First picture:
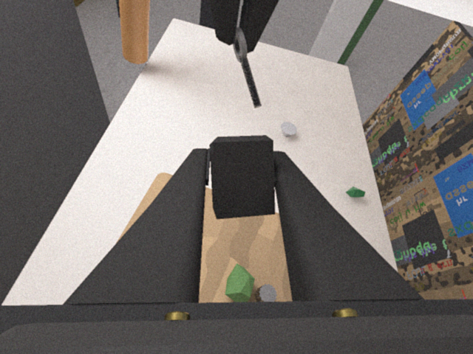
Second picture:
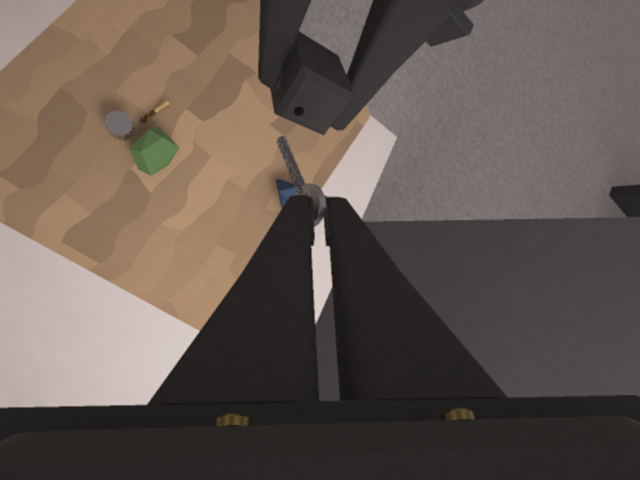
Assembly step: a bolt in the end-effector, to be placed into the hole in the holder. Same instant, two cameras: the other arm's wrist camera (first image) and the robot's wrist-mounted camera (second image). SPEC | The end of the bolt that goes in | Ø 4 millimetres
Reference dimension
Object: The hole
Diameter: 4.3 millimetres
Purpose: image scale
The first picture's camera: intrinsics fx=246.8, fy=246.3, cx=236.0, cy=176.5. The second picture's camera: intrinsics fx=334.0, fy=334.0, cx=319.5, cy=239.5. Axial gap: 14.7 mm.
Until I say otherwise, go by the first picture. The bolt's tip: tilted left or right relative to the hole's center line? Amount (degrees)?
Right, 15°

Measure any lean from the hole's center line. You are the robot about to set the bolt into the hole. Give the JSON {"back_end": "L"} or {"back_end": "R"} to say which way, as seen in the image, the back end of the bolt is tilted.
{"back_end": "L"}

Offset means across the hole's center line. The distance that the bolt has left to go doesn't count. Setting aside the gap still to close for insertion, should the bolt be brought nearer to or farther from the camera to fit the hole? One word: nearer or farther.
nearer

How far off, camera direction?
7 mm too far from the camera.

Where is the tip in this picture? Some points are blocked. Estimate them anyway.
[258, 106]

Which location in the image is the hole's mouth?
[247, 137]

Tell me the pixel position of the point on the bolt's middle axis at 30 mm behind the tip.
[239, 44]

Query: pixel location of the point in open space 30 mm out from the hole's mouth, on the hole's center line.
[244, 69]

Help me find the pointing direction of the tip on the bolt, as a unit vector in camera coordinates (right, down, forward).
[0.30, 0.95, 0.08]

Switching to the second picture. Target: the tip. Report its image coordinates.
[281, 139]

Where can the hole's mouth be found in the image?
[298, 111]

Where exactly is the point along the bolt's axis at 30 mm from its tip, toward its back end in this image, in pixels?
[308, 206]

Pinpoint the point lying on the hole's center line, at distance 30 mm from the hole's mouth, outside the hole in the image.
[311, 163]

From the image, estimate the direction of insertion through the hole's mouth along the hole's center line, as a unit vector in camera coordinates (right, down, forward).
[-0.18, -0.81, 0.55]

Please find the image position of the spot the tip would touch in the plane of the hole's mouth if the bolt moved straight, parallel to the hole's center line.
[276, 115]

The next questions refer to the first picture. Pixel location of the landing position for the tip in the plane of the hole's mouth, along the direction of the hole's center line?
[259, 138]

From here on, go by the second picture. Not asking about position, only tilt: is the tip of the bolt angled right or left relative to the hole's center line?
Left
